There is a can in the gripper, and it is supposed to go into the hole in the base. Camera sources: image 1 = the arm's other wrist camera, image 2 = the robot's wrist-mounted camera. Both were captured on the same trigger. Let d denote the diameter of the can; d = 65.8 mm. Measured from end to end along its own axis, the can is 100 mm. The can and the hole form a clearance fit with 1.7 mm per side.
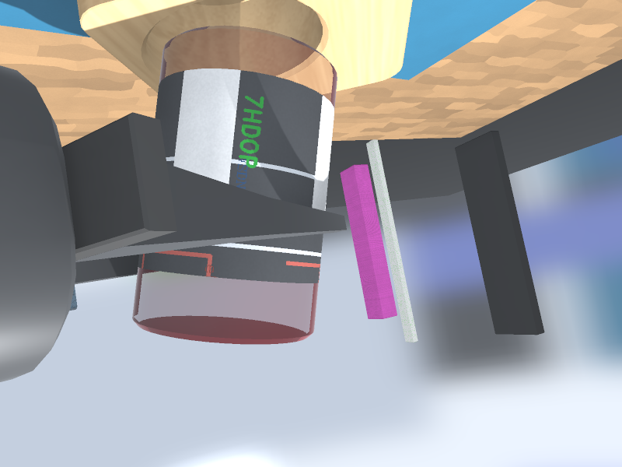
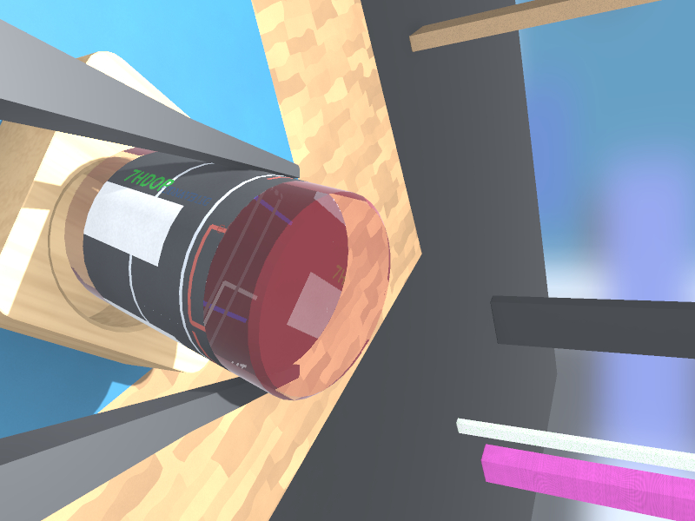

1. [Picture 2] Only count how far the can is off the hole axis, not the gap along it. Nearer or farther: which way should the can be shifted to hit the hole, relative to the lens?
Farther
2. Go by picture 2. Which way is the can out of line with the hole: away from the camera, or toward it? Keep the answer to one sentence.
It is out of line toward the camera.
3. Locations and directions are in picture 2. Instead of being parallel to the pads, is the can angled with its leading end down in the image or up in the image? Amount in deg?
15° up
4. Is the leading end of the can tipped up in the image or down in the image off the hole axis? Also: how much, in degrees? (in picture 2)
14° up
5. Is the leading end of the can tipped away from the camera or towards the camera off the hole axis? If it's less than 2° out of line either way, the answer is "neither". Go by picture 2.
away
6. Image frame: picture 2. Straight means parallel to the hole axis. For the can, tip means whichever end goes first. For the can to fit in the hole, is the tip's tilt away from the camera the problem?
Yes
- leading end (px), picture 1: [252, 65]
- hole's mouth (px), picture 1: [238, 51]
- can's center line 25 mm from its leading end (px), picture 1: [245, 129]
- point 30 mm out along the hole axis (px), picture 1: [250, 123]
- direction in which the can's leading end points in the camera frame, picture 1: [0.09, -0.99, 0.06]
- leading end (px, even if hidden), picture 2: [144, 227]
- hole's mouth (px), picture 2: [133, 244]
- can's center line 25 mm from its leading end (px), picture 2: [181, 241]
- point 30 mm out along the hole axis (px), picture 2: [184, 243]
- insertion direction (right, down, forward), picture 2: [-0.87, 0.00, 0.49]
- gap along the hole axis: 9.5 mm
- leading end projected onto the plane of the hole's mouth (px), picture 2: [128, 228]
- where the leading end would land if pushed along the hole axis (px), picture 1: [248, 42]
